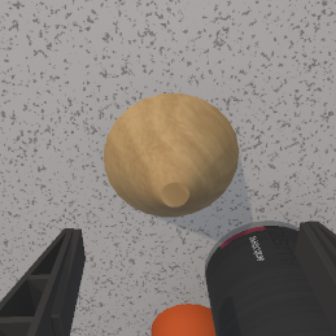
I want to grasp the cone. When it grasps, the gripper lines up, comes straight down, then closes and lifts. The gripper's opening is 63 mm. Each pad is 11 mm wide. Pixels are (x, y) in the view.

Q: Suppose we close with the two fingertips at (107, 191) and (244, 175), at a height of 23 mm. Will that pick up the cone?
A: No
